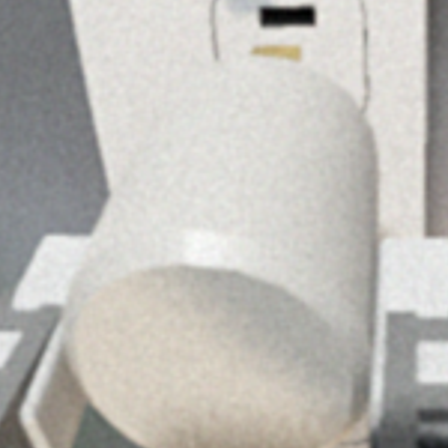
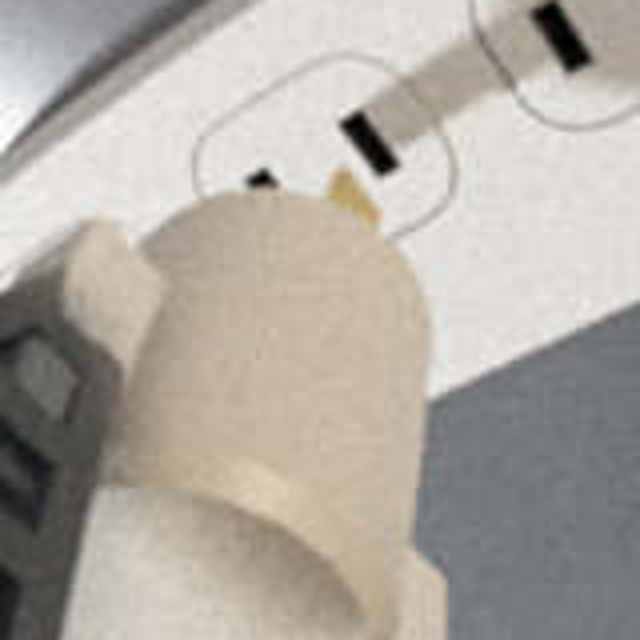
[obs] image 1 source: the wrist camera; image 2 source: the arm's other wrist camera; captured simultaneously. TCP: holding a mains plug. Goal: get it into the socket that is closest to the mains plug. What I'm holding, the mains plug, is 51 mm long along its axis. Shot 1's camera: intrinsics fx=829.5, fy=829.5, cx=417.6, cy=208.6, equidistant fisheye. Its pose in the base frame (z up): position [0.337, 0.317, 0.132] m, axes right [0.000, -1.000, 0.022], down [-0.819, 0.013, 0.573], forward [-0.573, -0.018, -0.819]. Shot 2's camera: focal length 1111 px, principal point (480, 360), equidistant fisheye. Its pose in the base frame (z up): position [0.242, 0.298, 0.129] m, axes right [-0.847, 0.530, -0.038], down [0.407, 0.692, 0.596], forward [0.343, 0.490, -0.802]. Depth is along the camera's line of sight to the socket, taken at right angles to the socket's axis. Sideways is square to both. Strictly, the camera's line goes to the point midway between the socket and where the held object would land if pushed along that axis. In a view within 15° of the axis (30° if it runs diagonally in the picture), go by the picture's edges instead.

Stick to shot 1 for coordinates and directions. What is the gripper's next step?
It's lined up and straight, so guide it straight in.
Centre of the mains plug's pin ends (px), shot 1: (281, 93)
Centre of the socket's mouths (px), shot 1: (290, 57)
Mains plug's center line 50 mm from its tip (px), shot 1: (214, 370)
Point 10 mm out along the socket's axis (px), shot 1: (281, 89)
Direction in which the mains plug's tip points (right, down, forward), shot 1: [-0.02, -0.57, 0.82]
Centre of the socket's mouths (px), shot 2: (321, 173)
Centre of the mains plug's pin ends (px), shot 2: (306, 220)
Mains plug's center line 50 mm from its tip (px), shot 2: (183, 609)
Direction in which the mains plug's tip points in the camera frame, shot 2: [0.04, -0.60, 0.80]
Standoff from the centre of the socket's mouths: 10.7 mm
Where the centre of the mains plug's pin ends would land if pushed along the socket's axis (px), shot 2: (323, 171)
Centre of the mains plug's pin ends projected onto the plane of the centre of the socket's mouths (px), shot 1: (290, 59)
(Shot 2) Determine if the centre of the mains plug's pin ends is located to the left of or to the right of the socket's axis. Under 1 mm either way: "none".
none
